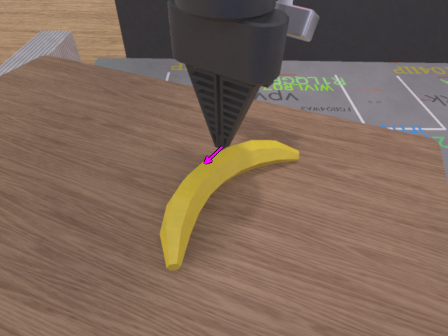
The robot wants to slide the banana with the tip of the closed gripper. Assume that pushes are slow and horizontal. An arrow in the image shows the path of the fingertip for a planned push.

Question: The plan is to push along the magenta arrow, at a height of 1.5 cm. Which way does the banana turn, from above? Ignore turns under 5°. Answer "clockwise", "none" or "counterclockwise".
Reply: none
